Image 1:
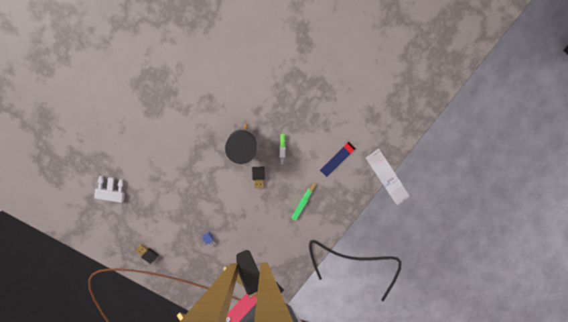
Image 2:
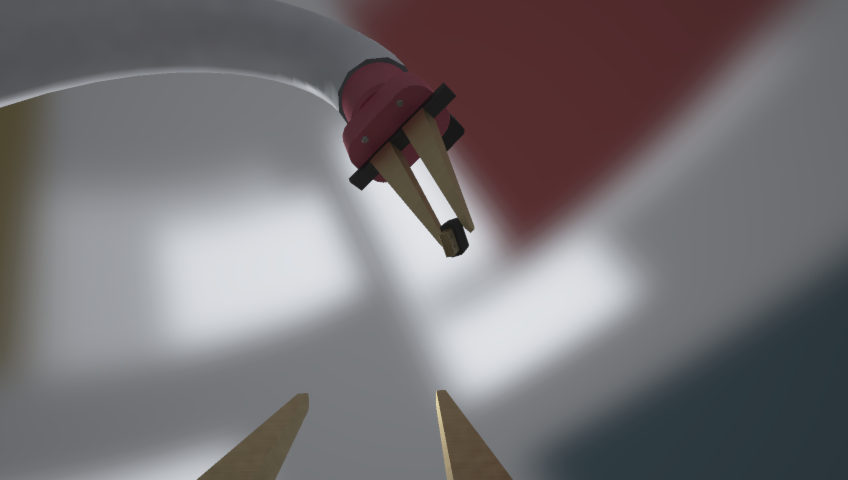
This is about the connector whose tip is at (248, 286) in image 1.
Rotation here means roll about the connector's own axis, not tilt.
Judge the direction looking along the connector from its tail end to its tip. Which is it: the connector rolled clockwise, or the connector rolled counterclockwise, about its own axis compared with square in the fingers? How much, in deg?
counterclockwise, 24.5 degrees

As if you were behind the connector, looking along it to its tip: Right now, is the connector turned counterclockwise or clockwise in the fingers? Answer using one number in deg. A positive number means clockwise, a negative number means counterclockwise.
-24.5

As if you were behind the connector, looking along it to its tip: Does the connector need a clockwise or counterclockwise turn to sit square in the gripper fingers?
clockwise
